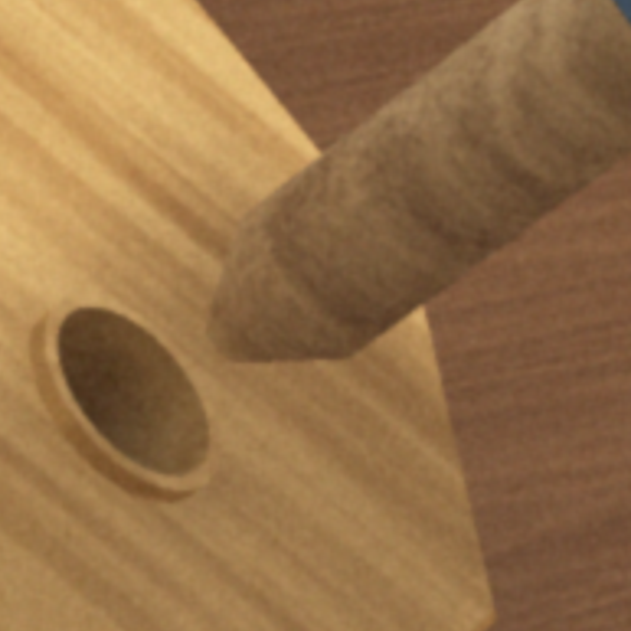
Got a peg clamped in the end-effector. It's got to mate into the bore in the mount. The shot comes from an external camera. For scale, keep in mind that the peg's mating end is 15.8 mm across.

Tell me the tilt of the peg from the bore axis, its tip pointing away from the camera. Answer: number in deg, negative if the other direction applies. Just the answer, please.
0
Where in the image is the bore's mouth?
[133, 390]
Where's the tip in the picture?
[227, 338]
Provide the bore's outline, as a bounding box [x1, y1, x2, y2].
[57, 306, 209, 475]
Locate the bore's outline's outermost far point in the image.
[175, 358]
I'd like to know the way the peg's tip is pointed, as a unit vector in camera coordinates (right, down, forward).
[-0.56, 0.58, 0.59]
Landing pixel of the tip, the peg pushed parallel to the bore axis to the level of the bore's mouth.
[147, 400]
